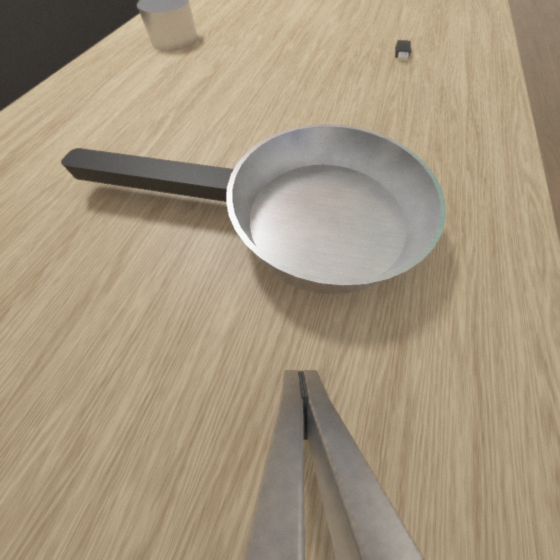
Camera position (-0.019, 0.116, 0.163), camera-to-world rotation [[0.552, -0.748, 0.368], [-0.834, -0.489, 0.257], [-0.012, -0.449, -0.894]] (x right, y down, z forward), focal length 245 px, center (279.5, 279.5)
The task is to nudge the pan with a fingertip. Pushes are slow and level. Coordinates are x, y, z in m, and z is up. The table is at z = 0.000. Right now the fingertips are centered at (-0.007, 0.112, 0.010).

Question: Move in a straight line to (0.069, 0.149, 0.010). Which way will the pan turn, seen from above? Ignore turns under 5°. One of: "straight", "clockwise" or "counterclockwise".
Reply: straight

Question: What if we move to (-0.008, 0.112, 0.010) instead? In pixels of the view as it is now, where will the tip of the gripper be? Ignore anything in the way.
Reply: (300, 389)

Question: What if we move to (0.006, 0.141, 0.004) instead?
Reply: (272, 342)

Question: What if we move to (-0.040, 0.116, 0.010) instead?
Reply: (261, 441)
